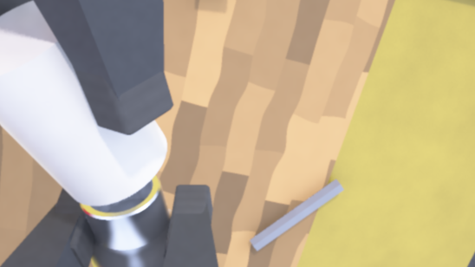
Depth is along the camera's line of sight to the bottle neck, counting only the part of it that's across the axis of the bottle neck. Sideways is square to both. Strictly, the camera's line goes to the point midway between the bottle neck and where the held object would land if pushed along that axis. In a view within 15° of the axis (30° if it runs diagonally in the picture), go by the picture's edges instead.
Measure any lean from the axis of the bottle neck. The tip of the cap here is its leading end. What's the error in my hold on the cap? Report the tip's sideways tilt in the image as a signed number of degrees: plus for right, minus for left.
15°
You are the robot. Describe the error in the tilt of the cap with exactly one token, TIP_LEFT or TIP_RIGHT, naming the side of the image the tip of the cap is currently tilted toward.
TIP_RIGHT
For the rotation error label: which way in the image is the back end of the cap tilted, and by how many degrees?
Left, 15°
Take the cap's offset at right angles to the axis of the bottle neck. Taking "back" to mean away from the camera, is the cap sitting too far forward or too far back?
too far forward
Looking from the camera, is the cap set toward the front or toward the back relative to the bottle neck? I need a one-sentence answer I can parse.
It is set toward the front.
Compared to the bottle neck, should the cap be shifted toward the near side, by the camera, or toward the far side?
Toward the far side, 5.6 mm.
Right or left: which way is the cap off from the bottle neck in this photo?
It's off to the right.
